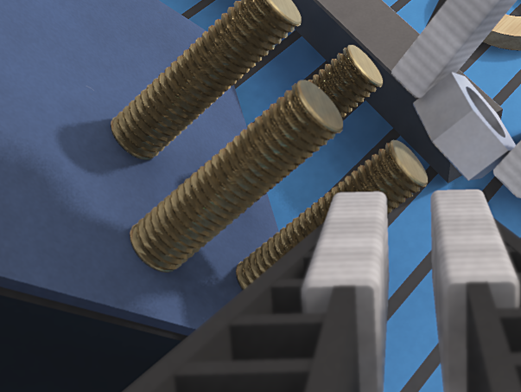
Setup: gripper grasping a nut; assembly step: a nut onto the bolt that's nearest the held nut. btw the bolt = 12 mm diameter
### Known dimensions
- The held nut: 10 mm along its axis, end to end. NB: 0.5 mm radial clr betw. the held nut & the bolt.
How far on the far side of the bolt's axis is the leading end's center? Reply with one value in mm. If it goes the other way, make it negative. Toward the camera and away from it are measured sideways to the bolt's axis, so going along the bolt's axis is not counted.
3

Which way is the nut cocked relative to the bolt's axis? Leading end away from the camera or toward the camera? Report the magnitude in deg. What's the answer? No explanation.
toward, 2 deg

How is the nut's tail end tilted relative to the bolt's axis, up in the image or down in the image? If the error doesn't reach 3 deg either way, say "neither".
neither

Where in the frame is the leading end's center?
(447, 142)

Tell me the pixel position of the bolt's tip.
(410, 161)

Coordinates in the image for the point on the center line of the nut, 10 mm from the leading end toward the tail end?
(485, 112)

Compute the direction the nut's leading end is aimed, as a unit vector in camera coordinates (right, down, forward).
[-0.77, 0.58, 0.28]

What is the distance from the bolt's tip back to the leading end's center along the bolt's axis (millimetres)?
8 mm

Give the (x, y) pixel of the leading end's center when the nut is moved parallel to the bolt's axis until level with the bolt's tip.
(418, 165)

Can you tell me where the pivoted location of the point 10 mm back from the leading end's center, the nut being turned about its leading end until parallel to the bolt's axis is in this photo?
(484, 112)
